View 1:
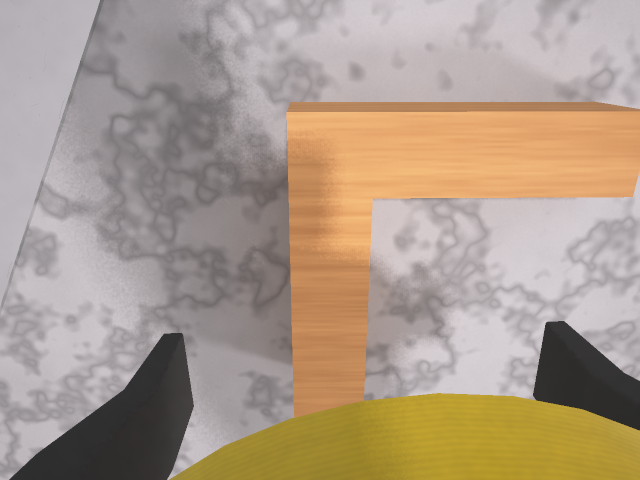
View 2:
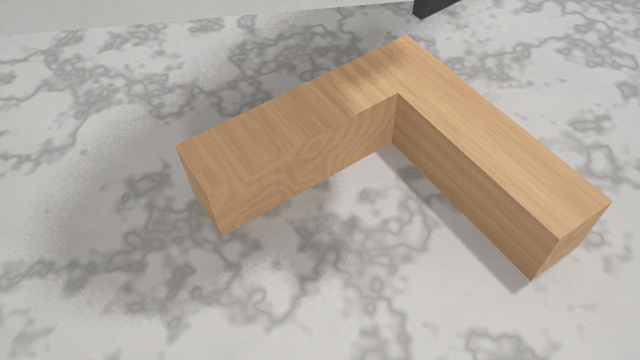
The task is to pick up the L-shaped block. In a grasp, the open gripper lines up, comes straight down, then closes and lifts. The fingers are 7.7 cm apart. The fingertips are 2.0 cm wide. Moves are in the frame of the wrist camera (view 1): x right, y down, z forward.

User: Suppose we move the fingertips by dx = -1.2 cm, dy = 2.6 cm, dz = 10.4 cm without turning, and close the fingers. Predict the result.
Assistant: It's held firmly, and lifts cleanly.

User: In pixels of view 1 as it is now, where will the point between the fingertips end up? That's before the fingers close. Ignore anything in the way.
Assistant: (315, 361)

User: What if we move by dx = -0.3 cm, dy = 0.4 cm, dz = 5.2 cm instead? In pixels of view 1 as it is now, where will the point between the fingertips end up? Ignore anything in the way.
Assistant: (339, 334)

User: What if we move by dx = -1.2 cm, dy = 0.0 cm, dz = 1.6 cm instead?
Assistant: (309, 349)

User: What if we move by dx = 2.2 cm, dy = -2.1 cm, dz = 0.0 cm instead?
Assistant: (466, 272)

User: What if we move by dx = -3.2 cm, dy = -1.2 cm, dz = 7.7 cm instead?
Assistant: (262, 280)

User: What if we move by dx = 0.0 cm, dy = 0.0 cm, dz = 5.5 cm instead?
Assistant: (349, 322)

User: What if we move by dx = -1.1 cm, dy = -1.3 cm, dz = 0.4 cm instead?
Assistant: (313, 305)

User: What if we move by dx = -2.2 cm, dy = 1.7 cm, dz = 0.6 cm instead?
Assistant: (265, 433)
